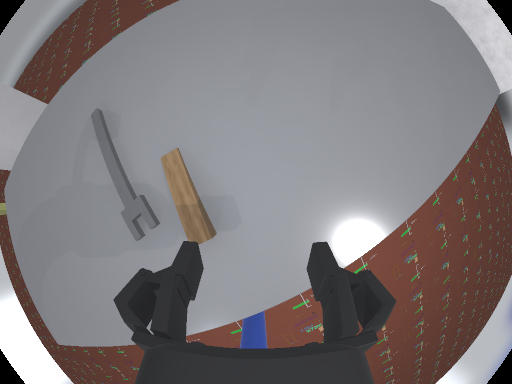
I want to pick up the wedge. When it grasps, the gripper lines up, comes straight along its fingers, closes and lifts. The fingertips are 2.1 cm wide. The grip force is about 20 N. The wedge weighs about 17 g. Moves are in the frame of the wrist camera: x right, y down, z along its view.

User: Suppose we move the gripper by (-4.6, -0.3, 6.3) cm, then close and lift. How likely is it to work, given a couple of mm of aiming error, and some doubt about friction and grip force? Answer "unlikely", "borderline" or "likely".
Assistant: likely

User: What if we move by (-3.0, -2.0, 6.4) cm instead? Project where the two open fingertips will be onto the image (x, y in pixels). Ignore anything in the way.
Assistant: (189, 212) and (258, 214)

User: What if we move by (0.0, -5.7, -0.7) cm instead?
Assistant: (195, 162) and (314, 162)
